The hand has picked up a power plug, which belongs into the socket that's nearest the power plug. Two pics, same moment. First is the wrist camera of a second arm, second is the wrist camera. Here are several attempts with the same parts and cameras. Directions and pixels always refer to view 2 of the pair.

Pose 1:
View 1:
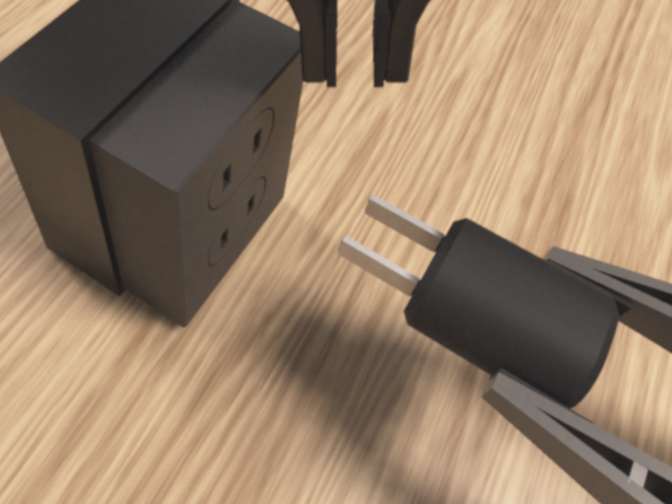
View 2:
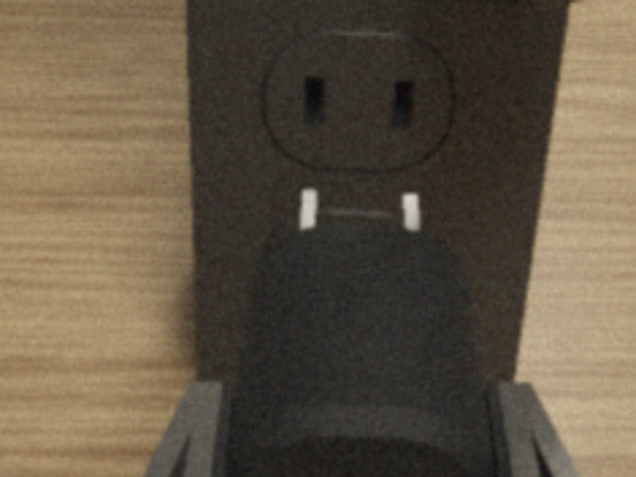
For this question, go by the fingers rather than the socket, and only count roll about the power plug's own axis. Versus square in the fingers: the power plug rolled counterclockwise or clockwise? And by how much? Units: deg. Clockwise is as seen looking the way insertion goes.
Clockwise, 2°
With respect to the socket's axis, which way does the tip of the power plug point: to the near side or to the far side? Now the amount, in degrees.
0°
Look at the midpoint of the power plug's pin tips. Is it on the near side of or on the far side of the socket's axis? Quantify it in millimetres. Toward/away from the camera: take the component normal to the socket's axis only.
Near side, 0.1 mm
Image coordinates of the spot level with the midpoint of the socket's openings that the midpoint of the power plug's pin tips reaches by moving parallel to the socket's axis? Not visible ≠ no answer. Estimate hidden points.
(357, 103)
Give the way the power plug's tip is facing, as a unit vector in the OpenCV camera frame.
[0.00, -0.63, 0.78]

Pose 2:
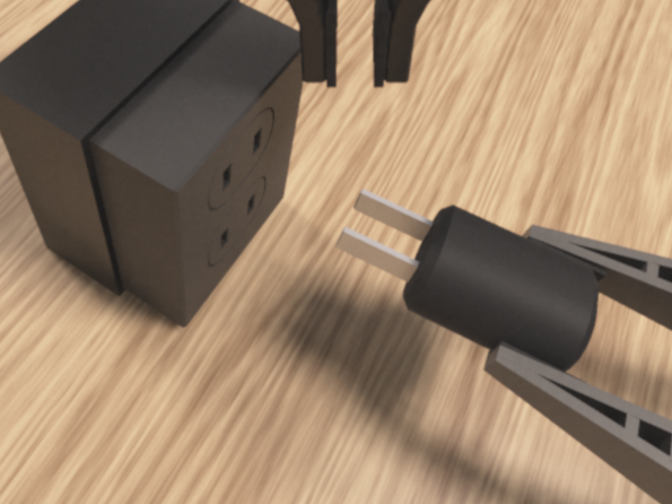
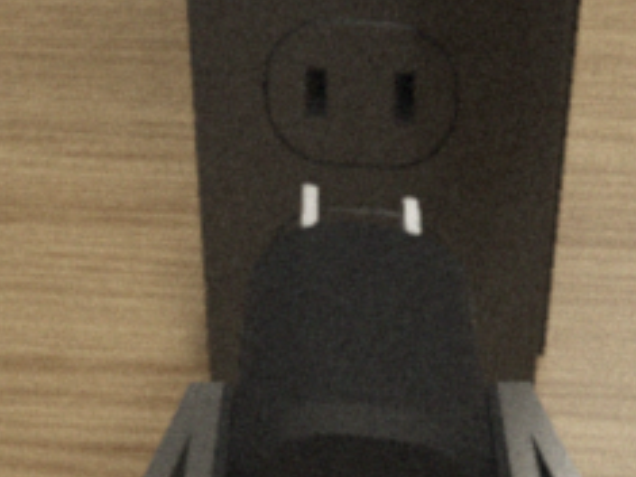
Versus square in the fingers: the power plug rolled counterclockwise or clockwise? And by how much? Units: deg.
Clockwise, 9°
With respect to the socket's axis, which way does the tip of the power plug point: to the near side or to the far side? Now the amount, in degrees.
Near side, 2°
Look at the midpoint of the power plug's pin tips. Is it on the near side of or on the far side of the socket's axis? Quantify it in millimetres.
Far side, 3.0 mm
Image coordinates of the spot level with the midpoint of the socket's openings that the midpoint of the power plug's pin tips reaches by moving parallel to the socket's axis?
(379, 121)
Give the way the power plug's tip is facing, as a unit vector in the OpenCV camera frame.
[0.00, -0.63, 0.78]

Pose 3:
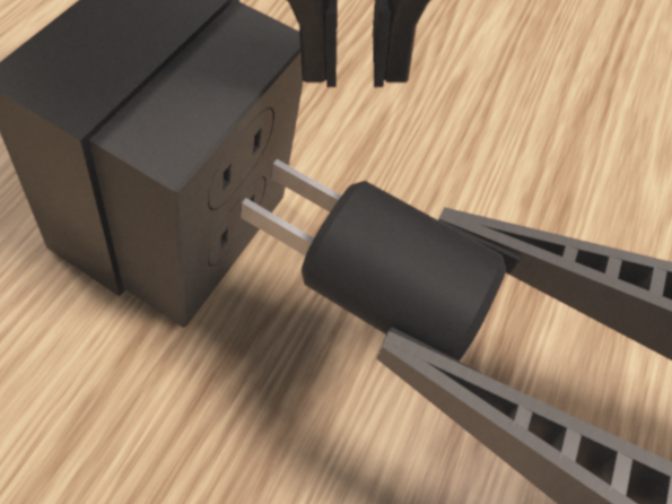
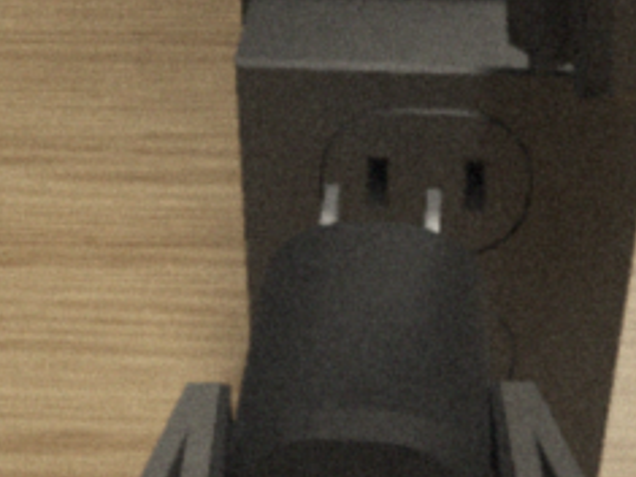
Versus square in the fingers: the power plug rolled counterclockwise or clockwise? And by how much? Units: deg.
0°
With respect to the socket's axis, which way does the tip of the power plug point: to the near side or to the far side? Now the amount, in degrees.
0°
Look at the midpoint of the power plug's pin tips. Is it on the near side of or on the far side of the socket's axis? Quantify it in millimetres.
Near side, 1.0 mm
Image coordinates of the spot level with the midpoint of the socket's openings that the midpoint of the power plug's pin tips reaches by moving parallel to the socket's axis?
(386, 176)
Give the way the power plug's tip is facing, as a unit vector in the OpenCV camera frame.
[0.07, -0.64, 0.76]

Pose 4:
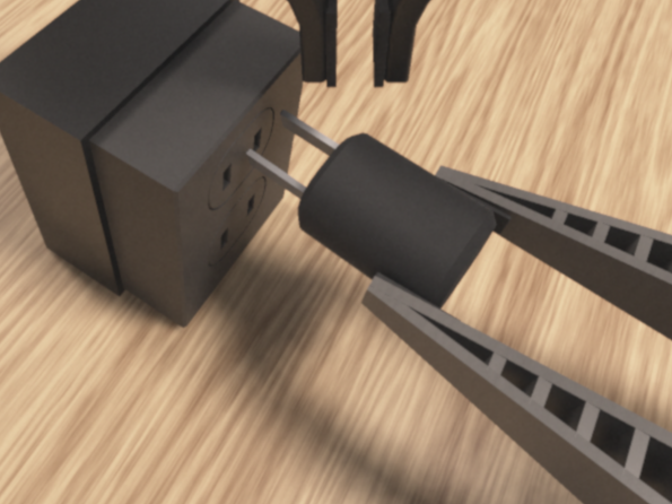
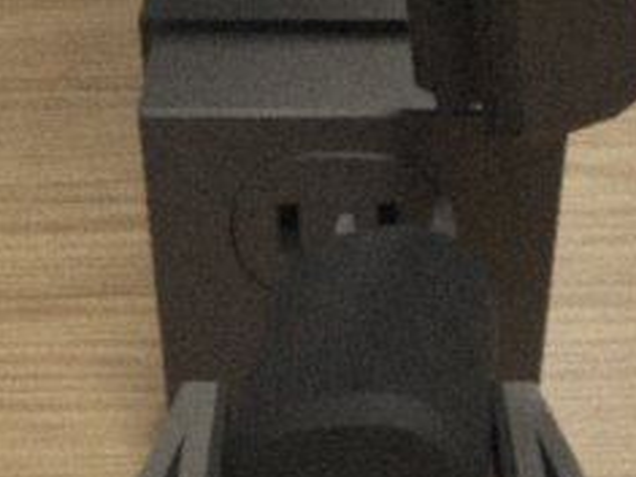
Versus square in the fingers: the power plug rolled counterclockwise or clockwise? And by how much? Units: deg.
Counterclockwise, 15°
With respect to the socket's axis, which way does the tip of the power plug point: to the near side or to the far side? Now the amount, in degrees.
Far side, 3°
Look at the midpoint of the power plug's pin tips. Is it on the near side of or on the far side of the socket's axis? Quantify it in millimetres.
Near side, 1.1 mm
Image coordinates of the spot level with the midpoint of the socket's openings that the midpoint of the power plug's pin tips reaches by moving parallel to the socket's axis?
(398, 220)
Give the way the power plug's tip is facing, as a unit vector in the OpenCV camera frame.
[0.12, -0.59, 0.80]

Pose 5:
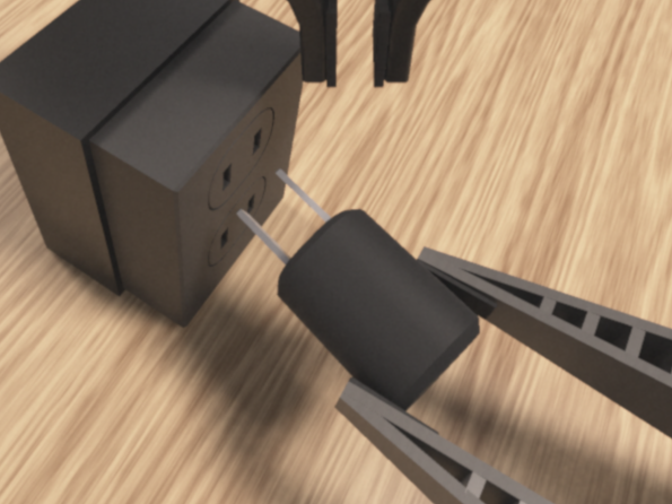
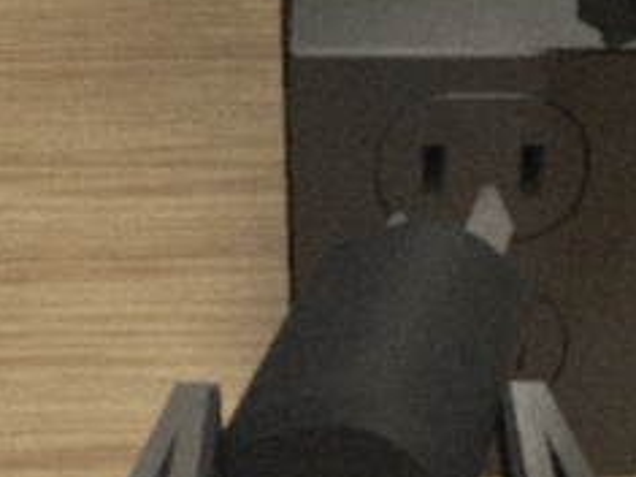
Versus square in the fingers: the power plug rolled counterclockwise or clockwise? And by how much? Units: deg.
Counterclockwise, 27°
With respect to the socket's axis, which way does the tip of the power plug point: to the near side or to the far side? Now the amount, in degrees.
Far side, 3°
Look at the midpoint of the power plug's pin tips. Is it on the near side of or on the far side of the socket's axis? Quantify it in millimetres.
Far side, 1.6 mm
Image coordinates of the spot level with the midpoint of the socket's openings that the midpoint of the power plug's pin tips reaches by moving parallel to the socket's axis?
(449, 186)
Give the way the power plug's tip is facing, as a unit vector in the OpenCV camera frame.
[0.28, -0.60, 0.75]
